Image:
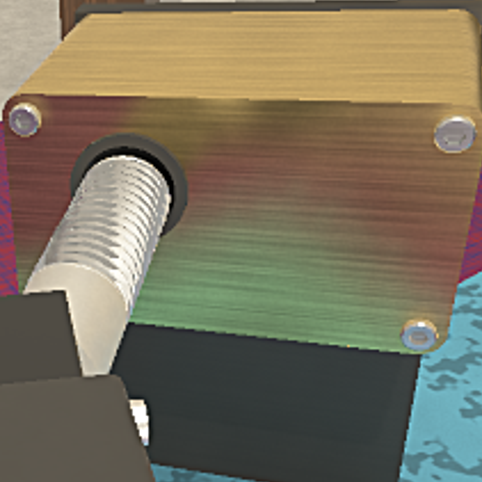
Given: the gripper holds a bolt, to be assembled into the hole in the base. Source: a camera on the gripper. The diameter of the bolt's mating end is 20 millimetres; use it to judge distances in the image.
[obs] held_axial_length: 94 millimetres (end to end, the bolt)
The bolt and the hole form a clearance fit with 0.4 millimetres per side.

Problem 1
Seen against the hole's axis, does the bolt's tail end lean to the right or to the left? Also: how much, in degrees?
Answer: 2° right
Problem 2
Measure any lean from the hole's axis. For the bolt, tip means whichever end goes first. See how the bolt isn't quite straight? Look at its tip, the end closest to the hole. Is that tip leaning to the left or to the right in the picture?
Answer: Left
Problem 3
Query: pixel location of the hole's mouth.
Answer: [127, 191]
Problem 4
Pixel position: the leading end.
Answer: [125, 195]
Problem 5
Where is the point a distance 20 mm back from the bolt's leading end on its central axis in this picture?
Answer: [105, 241]
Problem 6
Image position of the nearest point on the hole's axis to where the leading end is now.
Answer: [125, 194]
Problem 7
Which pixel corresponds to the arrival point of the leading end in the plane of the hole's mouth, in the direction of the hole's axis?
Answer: [127, 192]
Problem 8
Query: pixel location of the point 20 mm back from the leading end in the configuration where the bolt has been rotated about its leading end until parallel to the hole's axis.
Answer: [101, 239]
